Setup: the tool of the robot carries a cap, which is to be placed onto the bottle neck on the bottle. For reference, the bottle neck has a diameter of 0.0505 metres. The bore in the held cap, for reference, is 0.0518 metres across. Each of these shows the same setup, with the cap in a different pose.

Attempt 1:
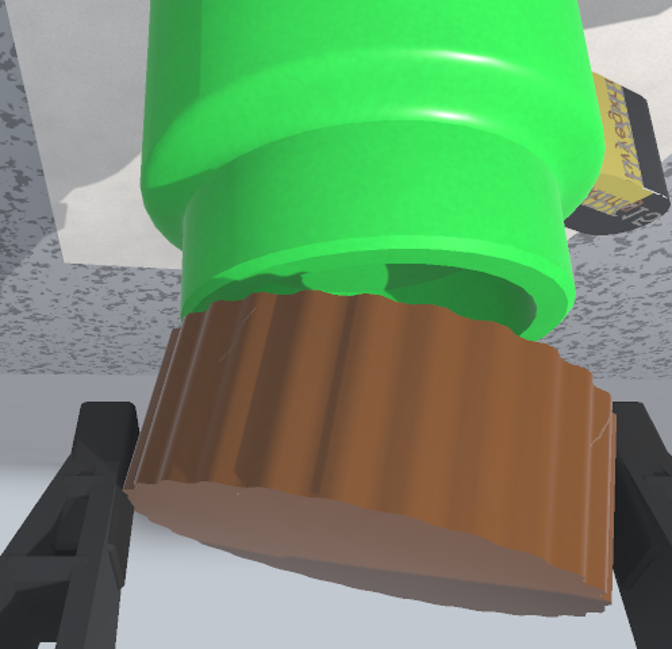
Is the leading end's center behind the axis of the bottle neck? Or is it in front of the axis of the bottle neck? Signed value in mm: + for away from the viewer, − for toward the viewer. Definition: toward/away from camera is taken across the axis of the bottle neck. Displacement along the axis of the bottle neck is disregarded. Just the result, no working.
3.0
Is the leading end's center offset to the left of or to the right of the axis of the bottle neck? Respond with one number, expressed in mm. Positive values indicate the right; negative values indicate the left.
0.1
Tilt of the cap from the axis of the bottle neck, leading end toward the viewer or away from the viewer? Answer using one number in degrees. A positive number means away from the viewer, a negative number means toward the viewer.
7
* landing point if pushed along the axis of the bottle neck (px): (371, 337)
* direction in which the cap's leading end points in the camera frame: [0.23, -0.88, 0.41]
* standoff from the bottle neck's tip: 8.7 mm

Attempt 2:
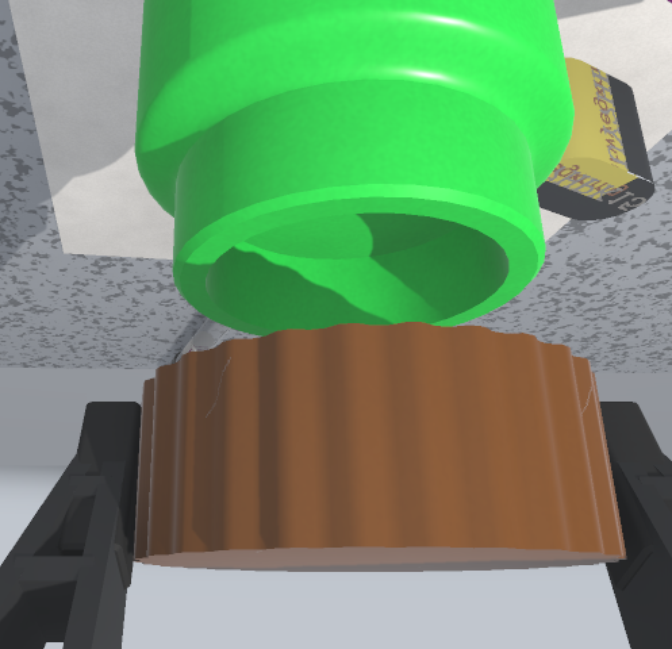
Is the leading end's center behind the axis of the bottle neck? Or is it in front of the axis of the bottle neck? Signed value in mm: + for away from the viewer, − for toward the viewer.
0.1
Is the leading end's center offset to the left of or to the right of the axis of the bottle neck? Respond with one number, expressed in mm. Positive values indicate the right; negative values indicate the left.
-0.2
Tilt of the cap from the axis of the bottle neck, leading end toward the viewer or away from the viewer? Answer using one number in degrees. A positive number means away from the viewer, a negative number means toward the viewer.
0
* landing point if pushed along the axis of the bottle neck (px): (352, 286)
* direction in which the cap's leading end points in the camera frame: [0.00, -0.94, 0.35]
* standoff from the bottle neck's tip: 16.2 mm

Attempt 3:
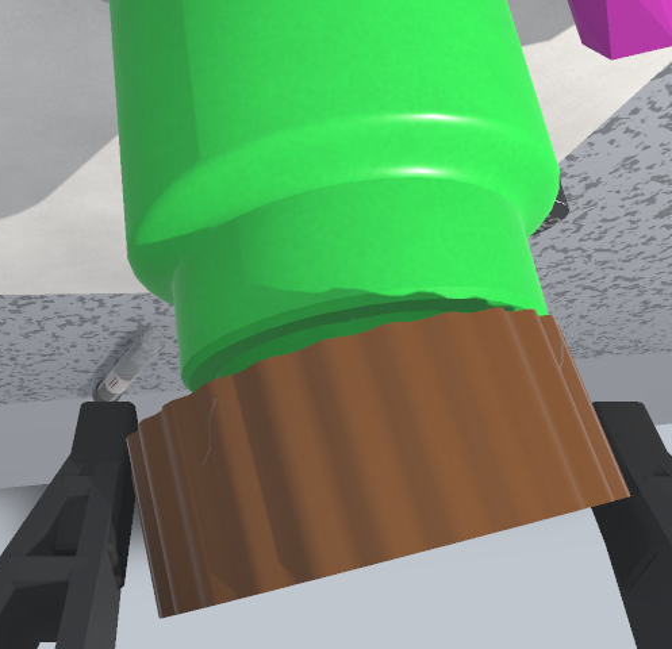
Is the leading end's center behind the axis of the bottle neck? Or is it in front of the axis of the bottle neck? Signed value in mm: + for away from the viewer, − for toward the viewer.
-5.0
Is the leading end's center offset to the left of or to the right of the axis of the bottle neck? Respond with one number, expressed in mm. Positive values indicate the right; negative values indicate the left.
-3.7
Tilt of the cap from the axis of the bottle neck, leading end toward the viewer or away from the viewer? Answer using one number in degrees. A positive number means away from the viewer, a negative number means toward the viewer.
-2
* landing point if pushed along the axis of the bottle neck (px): (332, 361)
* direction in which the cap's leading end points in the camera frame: [-0.24, -0.91, 0.33]
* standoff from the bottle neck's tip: 5.3 mm

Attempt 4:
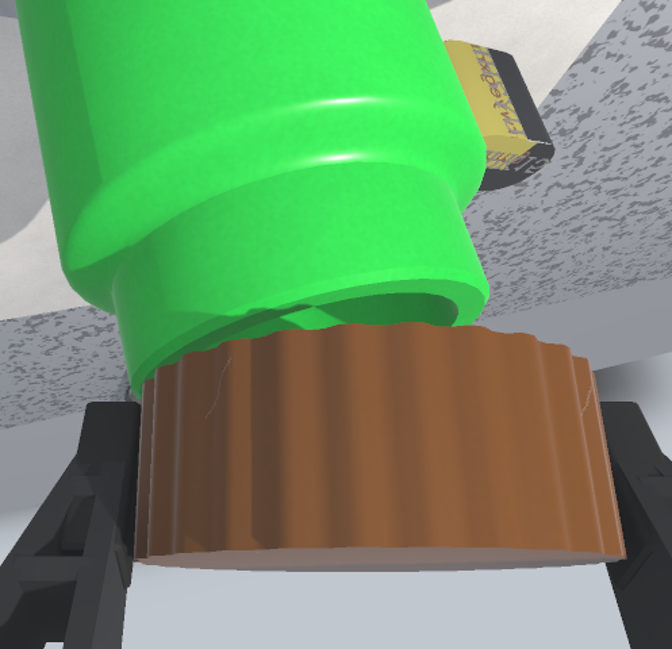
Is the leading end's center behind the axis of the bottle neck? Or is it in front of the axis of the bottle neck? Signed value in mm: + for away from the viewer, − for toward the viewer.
-2.2
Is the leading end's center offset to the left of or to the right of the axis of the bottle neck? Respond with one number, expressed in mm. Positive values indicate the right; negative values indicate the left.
4.4
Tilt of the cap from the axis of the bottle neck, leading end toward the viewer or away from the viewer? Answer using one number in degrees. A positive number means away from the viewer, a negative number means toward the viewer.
4
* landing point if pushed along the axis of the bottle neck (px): (341, 344)
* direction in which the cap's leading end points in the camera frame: [0.00, -0.94, 0.35]
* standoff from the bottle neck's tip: 7.8 mm

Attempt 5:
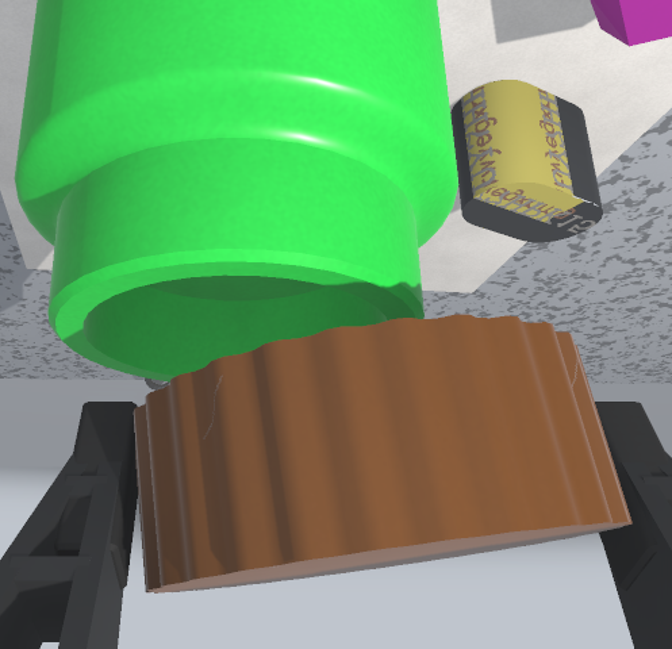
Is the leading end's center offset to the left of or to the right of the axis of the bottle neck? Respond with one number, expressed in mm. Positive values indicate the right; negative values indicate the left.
14.9
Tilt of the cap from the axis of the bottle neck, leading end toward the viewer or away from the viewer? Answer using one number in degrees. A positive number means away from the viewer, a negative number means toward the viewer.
0
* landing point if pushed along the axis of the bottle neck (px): (345, 336)
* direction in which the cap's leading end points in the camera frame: [-0.13, -0.92, 0.36]
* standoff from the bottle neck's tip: 8.7 mm

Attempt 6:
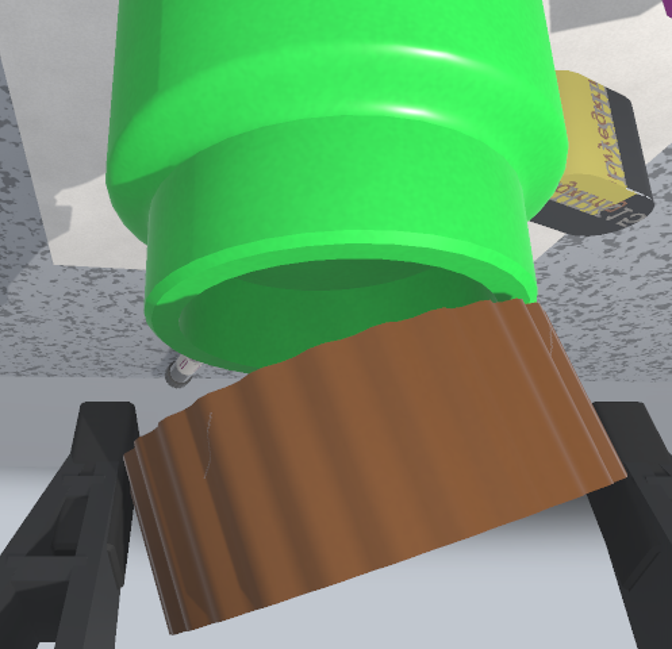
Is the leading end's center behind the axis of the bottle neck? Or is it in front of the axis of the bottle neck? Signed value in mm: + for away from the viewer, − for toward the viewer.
3.1
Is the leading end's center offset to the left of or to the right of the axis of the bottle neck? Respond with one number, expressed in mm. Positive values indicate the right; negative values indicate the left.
-0.8
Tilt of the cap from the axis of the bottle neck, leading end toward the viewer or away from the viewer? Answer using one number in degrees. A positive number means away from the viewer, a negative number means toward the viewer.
-3
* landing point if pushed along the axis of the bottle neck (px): (329, 334)
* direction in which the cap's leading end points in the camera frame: [-0.31, -0.89, 0.32]
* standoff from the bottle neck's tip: 9.2 mm

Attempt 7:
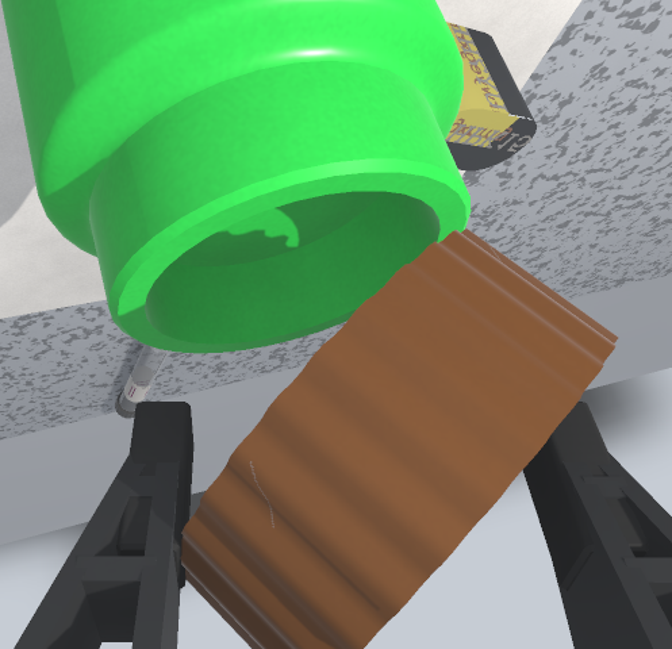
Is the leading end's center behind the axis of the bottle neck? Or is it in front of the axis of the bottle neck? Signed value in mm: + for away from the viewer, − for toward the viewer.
2.9
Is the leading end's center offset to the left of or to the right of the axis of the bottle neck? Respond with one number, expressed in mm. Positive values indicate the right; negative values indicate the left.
-0.6
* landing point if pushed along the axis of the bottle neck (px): (291, 288)
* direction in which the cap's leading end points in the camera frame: [-0.72, -0.62, 0.31]
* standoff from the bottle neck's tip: 17.5 mm

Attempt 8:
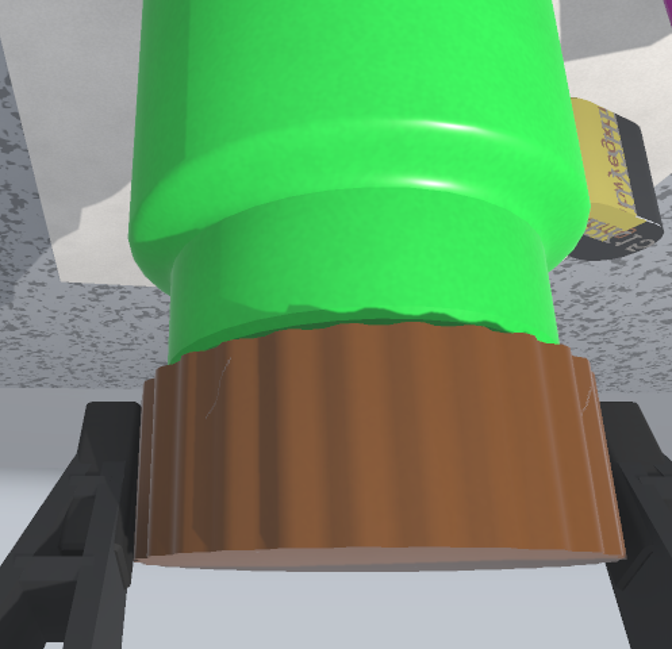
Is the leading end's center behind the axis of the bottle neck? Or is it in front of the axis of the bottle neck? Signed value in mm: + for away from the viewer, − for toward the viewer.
0.0
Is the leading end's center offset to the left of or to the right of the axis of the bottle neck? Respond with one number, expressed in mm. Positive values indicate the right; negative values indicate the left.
0.0
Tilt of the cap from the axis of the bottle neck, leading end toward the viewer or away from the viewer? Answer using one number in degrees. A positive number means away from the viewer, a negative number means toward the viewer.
0
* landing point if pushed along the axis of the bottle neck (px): (357, 384)
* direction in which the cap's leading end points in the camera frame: [0.00, -0.94, 0.35]
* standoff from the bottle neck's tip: 2.0 mm
